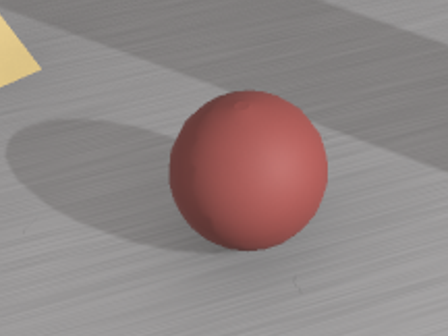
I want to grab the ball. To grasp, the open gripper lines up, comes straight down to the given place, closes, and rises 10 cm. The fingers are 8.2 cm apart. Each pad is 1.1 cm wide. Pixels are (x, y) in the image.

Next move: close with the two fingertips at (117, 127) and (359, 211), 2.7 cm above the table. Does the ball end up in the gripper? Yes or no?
Yes
